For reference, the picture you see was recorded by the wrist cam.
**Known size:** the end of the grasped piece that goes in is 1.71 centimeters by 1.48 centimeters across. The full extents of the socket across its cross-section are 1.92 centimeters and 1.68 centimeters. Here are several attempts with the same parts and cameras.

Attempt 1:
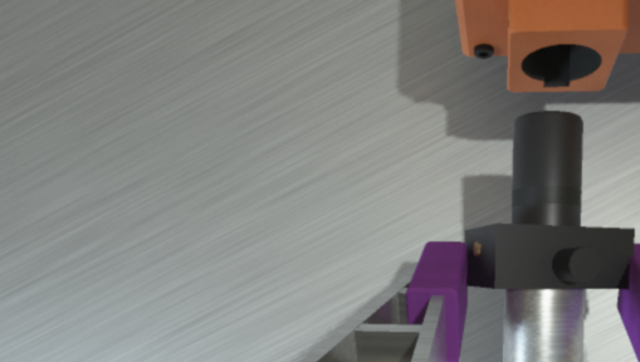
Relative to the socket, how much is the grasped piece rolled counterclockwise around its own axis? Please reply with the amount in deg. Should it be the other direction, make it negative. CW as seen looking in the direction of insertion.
-21
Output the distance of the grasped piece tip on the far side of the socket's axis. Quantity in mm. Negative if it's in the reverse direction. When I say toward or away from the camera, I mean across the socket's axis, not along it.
+1
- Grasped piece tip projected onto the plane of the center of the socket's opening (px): (548, 67)

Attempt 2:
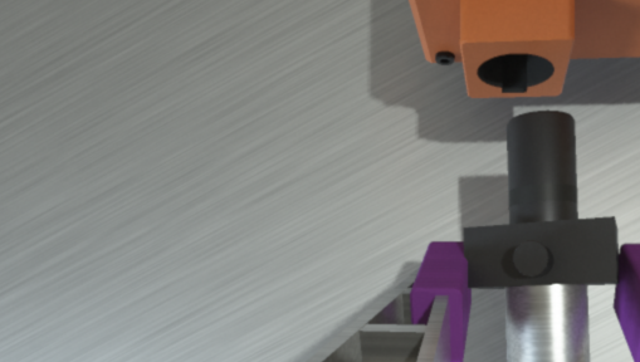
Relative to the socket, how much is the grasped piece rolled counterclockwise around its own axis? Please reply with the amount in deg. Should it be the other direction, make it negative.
+13
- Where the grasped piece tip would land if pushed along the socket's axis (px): (540, 72)

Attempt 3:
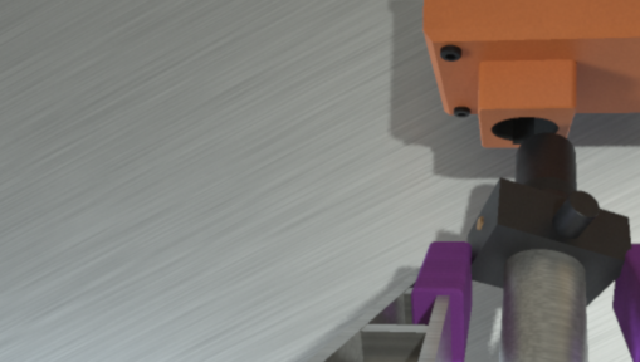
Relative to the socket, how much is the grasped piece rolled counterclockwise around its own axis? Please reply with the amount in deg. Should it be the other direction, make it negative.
-21
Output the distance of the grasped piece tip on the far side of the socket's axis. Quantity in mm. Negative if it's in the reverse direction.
+1
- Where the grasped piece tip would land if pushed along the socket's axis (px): (545, 130)

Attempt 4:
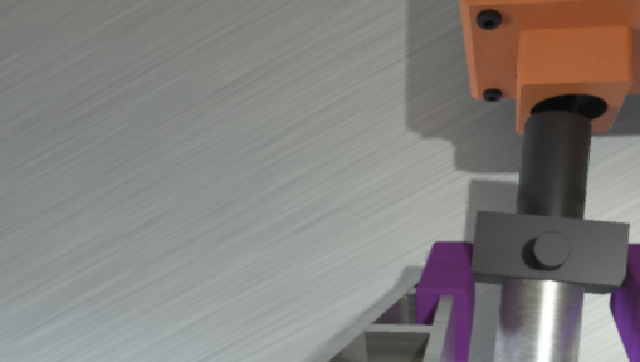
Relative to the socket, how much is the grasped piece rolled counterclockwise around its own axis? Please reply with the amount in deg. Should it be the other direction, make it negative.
0
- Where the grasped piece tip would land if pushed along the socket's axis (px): (558, 110)

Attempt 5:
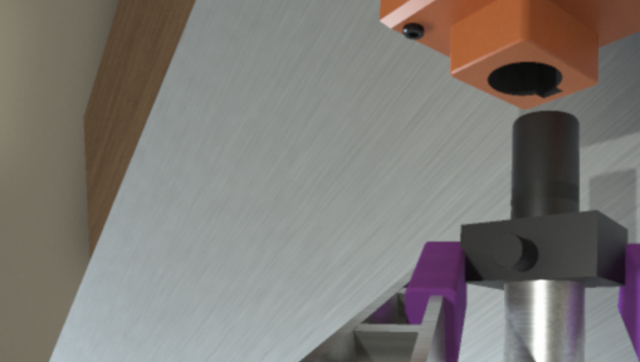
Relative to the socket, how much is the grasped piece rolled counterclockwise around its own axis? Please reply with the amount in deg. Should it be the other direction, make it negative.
-14
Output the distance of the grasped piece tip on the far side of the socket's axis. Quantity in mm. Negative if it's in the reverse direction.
-1
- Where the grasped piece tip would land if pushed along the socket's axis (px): (546, 76)

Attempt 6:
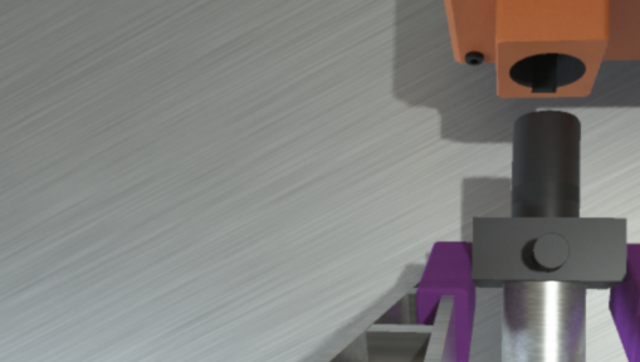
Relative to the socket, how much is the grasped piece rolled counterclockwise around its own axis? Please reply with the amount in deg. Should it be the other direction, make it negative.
0
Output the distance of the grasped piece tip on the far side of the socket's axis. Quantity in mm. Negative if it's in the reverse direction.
0
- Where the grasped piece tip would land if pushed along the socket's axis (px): (547, 72)

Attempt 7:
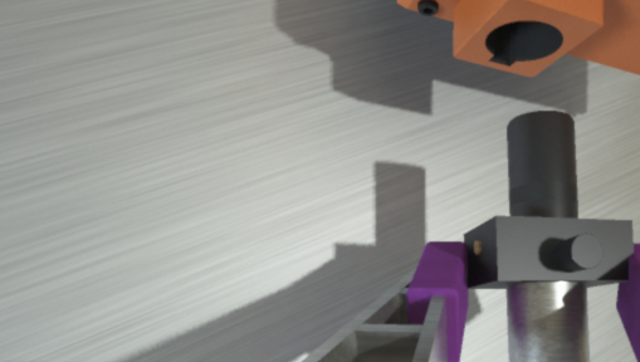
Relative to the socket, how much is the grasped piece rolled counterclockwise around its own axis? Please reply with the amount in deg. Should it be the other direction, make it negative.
+9
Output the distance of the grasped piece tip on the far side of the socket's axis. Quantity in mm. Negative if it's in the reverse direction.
+4
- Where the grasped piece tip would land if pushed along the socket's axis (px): (541, 49)

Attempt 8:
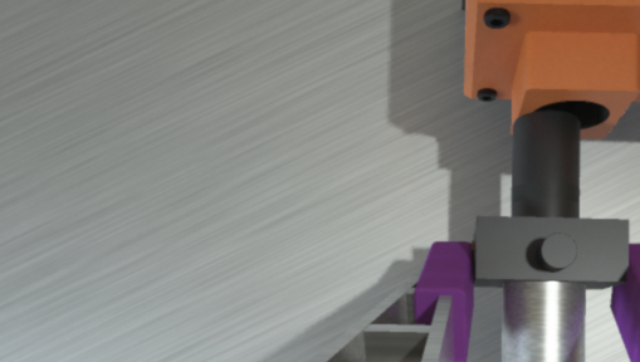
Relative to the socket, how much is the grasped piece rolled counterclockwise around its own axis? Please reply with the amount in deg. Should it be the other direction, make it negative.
0
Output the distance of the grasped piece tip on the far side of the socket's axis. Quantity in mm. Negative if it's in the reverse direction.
+3
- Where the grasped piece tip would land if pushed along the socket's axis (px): (546, 122)
